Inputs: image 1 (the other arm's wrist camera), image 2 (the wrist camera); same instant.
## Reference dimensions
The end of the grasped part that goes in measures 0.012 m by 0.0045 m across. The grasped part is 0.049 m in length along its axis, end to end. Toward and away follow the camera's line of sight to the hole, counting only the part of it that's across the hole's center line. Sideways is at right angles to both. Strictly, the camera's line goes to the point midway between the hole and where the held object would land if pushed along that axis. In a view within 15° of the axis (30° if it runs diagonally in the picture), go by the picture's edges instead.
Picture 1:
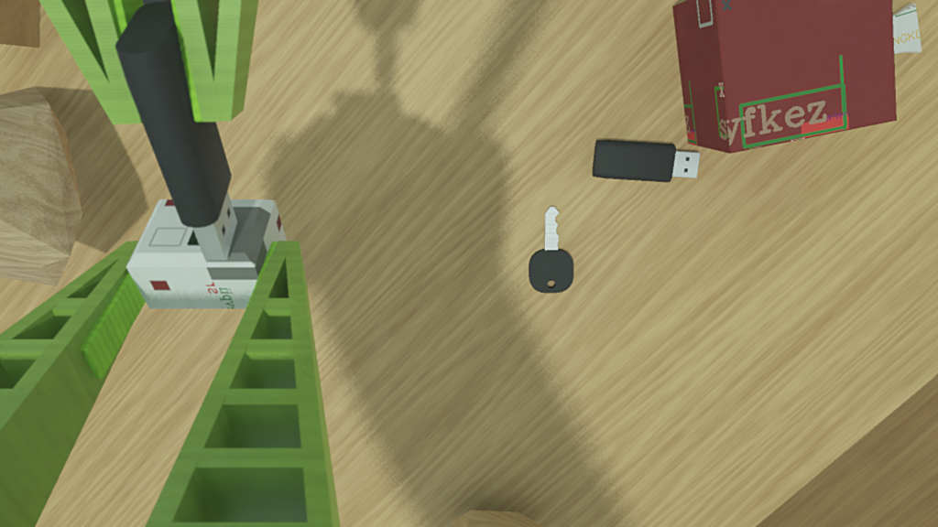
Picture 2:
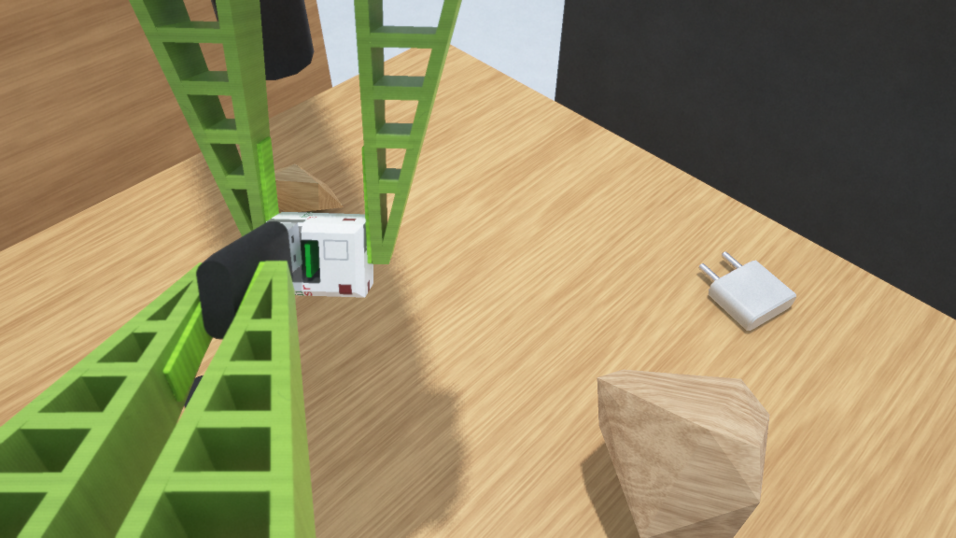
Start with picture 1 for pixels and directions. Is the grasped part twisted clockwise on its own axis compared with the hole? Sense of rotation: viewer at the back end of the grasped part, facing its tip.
No
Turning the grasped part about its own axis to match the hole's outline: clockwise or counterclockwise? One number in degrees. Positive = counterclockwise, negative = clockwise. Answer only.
-3
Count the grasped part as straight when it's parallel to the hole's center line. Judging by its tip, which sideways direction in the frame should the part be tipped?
Right
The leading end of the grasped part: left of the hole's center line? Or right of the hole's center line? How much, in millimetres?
Right, 2 mm
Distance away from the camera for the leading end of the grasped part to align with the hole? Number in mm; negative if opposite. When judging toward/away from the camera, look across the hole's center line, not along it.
+7
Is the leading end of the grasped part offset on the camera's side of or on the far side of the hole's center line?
Camera's side
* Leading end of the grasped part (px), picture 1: (221, 240)
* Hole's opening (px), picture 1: (206, 225)
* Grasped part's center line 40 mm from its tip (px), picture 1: (165, 74)
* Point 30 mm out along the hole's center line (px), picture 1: (160, 108)
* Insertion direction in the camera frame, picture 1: [0.00, 0.69, 0.73]
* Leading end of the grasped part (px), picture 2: (292, 243)
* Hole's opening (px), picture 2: (310, 261)
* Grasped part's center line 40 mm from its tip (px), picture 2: (233, 288)
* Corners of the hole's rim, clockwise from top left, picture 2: (300, 239), (318, 240), (320, 283), (302, 283)
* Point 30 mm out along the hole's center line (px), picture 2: (276, 296)
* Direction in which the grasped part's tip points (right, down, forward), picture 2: [0.06, -0.28, 0.96]
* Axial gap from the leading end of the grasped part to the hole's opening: 0 mm
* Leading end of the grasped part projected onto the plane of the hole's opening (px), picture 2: (292, 243)
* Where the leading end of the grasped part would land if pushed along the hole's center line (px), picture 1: (222, 241)
